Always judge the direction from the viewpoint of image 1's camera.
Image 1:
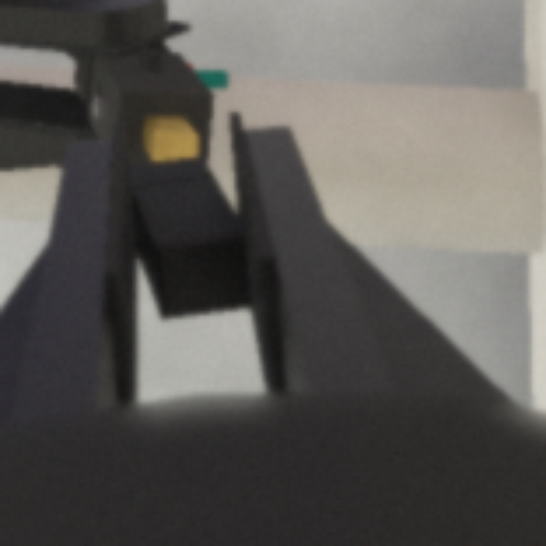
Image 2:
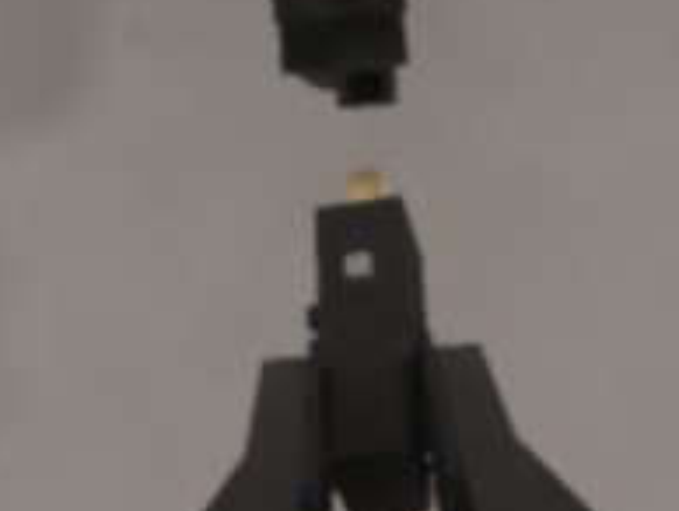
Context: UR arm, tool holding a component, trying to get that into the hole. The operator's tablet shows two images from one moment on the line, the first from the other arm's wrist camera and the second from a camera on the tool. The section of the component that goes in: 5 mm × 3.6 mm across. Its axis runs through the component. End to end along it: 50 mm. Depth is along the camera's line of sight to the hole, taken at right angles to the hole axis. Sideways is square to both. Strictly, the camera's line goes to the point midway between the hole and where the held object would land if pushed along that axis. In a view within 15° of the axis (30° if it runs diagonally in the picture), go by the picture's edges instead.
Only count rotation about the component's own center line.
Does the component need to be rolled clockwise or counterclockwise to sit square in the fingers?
Counterclockwise

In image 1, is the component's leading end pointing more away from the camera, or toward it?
Toward
